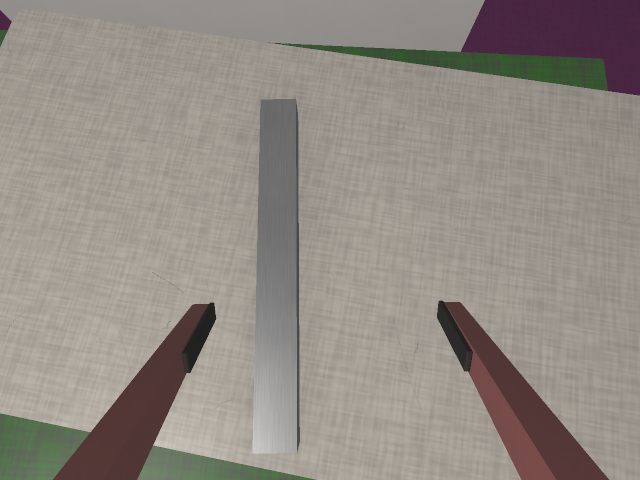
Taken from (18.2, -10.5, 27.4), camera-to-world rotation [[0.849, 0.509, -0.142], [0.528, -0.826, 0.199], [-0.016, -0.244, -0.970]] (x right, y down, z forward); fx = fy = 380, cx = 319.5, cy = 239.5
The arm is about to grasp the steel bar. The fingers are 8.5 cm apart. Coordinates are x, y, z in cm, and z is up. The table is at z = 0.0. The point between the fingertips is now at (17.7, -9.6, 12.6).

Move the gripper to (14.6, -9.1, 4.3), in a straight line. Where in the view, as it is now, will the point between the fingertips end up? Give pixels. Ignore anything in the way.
(287, 284)

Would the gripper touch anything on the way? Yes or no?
No

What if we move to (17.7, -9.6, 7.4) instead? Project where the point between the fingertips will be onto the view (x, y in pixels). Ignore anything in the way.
(326, 314)

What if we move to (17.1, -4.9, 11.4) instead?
(371, 210)

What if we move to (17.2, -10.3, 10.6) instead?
(308, 319)

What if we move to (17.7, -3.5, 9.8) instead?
(391, 205)
